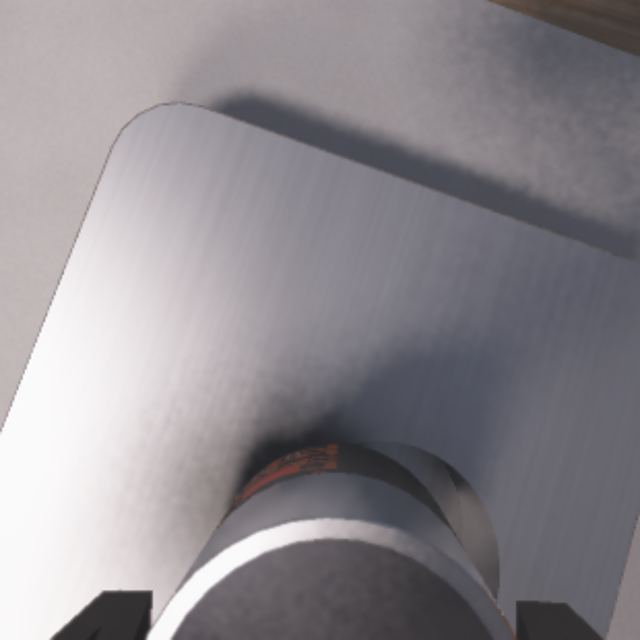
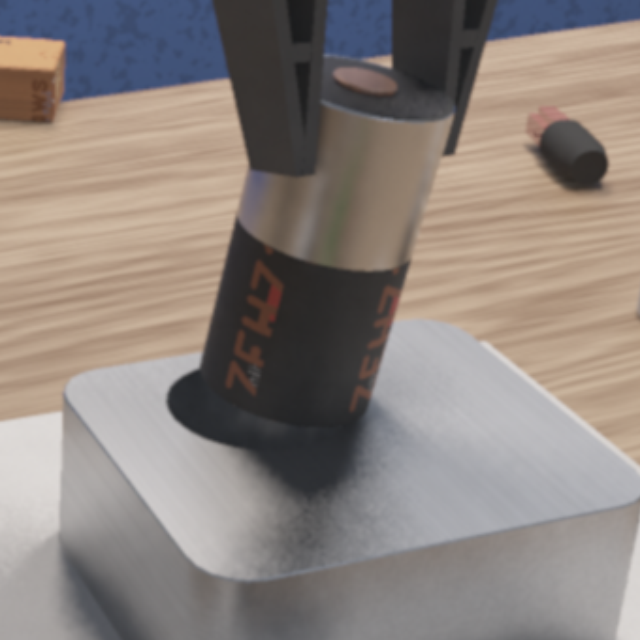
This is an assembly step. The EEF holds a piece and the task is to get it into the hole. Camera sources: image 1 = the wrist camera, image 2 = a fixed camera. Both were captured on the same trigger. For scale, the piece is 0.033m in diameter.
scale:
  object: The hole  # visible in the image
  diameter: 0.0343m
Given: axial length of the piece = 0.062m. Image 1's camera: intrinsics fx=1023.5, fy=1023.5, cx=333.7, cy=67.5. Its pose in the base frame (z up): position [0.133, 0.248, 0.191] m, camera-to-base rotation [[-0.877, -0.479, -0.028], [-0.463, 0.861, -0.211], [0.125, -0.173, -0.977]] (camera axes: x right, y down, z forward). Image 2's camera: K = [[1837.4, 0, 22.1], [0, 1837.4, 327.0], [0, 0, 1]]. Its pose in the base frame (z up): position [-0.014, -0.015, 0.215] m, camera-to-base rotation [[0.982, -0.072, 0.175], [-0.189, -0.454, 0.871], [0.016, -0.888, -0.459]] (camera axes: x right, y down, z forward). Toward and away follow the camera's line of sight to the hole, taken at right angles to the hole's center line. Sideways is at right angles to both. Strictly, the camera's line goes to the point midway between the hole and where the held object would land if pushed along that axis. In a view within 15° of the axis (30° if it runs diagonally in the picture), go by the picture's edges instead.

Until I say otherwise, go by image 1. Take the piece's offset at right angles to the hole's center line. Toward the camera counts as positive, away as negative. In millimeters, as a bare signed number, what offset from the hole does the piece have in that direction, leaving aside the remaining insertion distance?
3.6
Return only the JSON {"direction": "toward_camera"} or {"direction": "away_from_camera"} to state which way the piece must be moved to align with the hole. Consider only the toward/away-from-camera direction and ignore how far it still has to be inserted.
{"direction": "away_from_camera"}
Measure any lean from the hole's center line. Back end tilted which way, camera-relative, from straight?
Toward the camera.
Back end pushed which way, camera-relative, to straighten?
Away from the camera.
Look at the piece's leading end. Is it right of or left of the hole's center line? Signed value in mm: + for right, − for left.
-5.4
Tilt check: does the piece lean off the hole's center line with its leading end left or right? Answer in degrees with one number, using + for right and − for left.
4.5
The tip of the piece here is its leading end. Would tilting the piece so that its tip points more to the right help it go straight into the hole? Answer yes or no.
no
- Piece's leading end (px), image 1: [334, 572]
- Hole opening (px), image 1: [378, 571]
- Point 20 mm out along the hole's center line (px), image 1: [407, 623]
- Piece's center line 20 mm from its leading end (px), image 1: [333, 610]
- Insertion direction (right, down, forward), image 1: [-0.13, 0.17, 0.98]
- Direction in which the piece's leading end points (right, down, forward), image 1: [0.01, 0.26, 0.97]
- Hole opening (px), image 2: [255, 404]
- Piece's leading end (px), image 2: [283, 384]
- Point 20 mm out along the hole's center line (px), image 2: [264, 310]
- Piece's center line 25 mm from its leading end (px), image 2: [315, 267]
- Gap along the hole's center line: 2.5 mm
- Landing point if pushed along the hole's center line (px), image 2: [282, 395]
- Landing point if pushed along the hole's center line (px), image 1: [332, 567]
